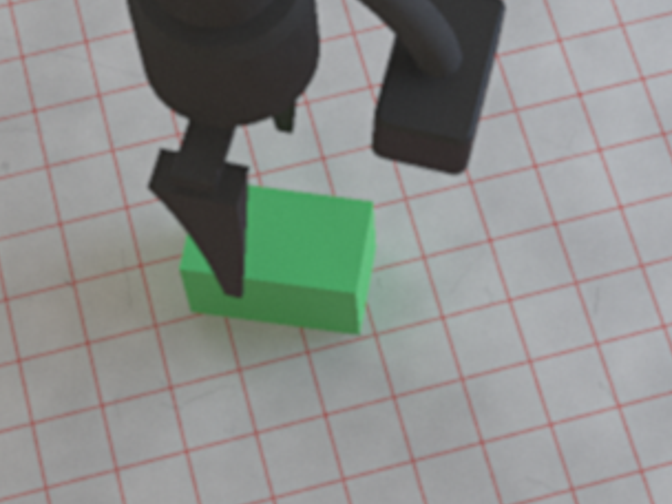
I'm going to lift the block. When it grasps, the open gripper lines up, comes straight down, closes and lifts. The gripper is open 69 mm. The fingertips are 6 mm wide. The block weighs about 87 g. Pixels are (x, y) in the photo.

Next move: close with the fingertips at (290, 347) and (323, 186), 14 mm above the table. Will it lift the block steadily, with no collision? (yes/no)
yes
